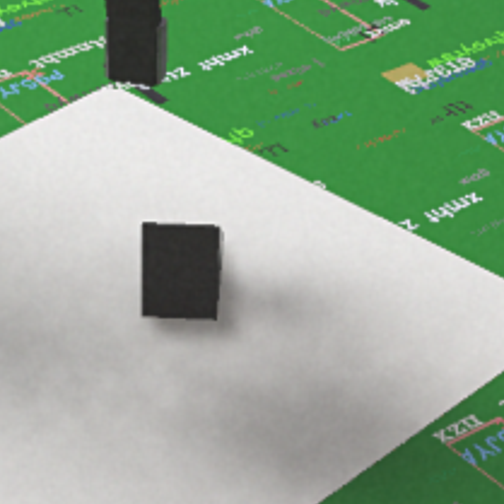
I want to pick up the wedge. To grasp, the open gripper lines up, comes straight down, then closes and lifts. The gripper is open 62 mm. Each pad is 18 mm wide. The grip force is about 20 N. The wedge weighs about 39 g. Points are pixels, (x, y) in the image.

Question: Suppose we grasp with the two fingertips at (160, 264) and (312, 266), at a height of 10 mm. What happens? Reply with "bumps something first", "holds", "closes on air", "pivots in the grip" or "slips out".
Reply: bumps something first
